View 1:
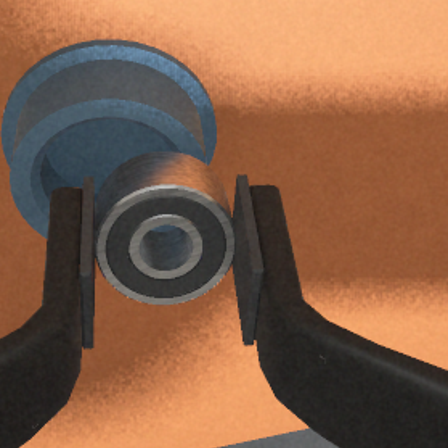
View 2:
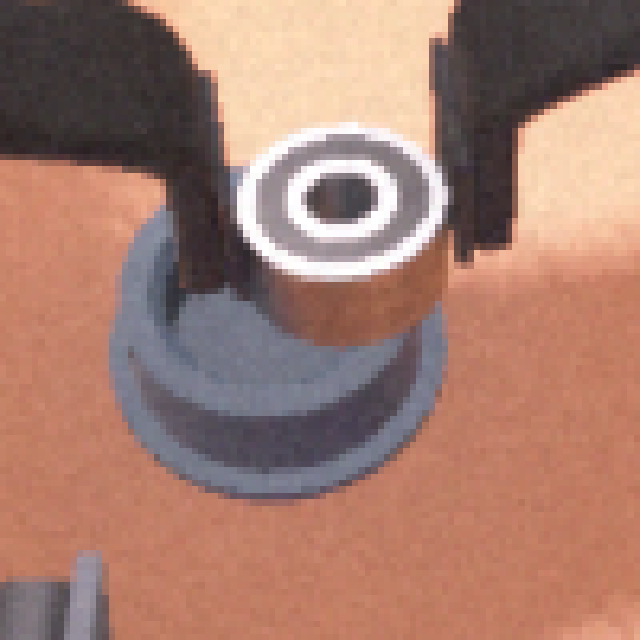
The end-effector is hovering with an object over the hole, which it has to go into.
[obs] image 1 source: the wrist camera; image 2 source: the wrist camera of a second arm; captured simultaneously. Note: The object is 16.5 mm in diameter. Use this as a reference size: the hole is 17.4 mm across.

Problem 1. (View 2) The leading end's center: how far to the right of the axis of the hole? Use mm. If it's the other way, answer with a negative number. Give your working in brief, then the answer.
Leading end at (347, 268), hole at (268, 284)
Gap along the axis ≈ 3.3 mm
Pushed straight in, it lands at (349, 290)
Its miss has a component of 80.3 px to the right
Scale that way ≈ 12.32 px/mm
Offset = 80.3 / 12.32 = 6.5 mm
Answer: 6.5

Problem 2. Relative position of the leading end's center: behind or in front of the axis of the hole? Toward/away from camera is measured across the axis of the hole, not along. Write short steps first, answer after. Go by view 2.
View 2: leading end at (347, 268), hole at (268, 284)
View 1: leading end at (161, 210), hole at (109, 182)
Let g be the gap along the axis, d the offset away from view 2's camera, and s the offset to the right in view 2
s ≈ 6.5 mm
In view 2 it looks 0.4 mm out along the axis: 0.55 g + 0.84 d - 0.03 s = 0.4
In view 1 it looks 3.4 mm out along the axis: 0.63 g - 0.78 d + 0.02 s = 3.4
Solving: g = 3.4 mm, d = -1.5 mm
Answer: In front

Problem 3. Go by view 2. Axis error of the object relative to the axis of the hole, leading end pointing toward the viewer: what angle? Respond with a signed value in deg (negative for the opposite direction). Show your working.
If it were straight, the object would be seen about 33° from end-on
It's seen about 42° from end-on
Its rear end leans 42 - 33 = 9° away from the viewer, so its leading end points toward the viewer
Answer: 9

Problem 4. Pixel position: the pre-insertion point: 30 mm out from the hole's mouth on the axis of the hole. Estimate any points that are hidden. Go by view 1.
(108, 379)

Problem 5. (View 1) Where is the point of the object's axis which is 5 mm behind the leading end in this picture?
(164, 233)

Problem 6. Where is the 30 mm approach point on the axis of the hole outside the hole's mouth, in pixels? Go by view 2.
(235, 54)

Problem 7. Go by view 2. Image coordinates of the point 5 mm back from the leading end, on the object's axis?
(343, 225)

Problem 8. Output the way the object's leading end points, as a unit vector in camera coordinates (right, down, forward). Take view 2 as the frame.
[0.01, 0.67, 0.75]

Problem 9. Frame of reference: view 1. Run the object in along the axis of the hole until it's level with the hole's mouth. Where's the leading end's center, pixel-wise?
(160, 192)
